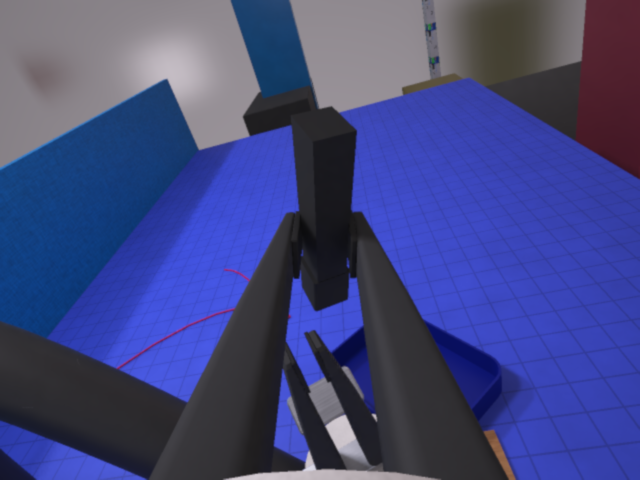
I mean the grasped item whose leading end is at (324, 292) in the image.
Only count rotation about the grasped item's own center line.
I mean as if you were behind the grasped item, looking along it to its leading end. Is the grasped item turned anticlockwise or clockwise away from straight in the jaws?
anticlockwise
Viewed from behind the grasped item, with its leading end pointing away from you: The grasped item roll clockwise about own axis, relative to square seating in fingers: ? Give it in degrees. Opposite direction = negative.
-24
